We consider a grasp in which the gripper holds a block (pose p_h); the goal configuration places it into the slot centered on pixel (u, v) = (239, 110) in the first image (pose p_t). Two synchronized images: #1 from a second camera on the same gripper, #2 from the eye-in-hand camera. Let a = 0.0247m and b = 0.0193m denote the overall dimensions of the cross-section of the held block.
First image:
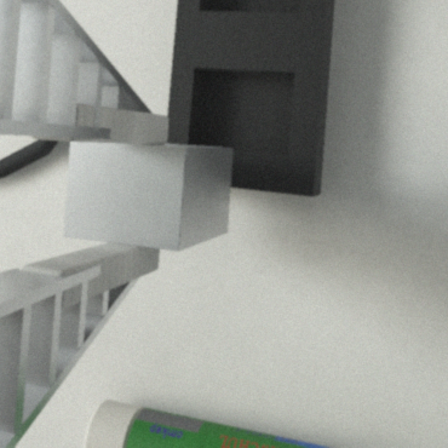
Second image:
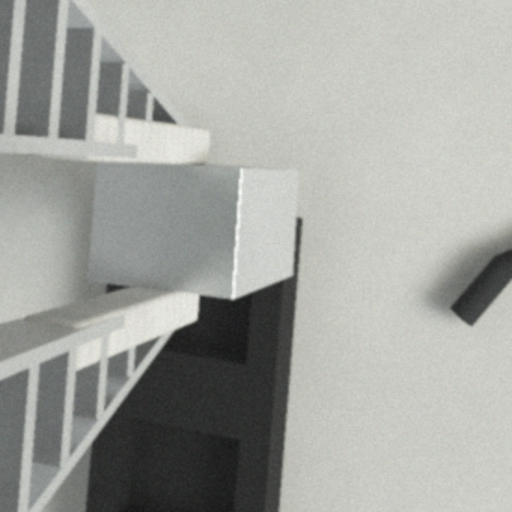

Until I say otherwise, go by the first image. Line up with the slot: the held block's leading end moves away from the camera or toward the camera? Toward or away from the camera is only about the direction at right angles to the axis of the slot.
Toward
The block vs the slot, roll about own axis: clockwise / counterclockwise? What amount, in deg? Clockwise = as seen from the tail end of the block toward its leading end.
Counterclockwise, 1 degree
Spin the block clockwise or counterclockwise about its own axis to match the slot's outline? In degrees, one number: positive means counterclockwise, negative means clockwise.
-1
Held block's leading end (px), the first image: (180, 185)
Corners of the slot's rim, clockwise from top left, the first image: (194, 67), (294, 72), (288, 157), (187, 147)
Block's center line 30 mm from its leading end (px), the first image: (124, 192)
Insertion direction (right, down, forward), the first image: [0.33, 0.08, 0.94]
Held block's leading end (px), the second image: (233, 216)
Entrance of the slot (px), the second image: (191, 303)
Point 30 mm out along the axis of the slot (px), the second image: (119, 329)
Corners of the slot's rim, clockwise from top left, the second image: (138, 245), (254, 260), (246, 365), (129, 344)
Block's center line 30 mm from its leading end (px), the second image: (165, 225)
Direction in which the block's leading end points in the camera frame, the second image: [0.33, 0.08, 0.94]
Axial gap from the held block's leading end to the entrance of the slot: 8.3 mm
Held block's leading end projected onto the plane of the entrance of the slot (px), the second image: (247, 214)
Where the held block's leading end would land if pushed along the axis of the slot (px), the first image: (192, 184)
